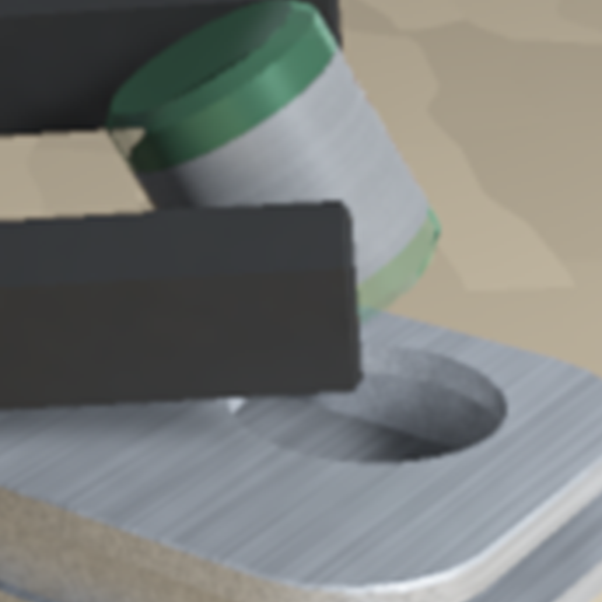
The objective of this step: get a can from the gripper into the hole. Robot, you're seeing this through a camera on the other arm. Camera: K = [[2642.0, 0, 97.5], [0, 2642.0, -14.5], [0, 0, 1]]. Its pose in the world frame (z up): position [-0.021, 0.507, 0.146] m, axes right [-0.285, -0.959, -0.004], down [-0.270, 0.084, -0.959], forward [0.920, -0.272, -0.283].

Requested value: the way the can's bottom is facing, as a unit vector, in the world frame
[-0.19, -0.47, -0.86]
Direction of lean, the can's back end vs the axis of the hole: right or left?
Left
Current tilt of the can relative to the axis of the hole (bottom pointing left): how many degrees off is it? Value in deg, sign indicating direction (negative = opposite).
-30
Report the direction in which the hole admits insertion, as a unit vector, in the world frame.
[0.00, 0.00, -1.00]
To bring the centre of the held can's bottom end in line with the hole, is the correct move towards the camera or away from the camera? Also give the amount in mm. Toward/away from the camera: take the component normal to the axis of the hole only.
0 mm
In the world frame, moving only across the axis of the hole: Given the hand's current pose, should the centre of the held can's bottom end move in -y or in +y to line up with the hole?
-y
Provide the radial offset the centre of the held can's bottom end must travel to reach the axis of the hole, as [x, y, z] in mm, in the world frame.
[-1.4, -2.8, 0.0]
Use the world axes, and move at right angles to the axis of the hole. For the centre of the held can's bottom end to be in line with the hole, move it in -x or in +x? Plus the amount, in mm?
-x, 1 mm
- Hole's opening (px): (367, 400)
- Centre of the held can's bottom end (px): (343, 292)
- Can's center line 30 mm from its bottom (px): (220, 87)
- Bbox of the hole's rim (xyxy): [228, 343, 506, 463]
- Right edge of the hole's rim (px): (507, 406)
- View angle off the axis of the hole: 65°
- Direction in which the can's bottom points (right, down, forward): [0.51, 0.84, 0.20]
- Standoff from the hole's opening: 14 mm
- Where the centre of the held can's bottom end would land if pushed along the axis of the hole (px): (341, 398)
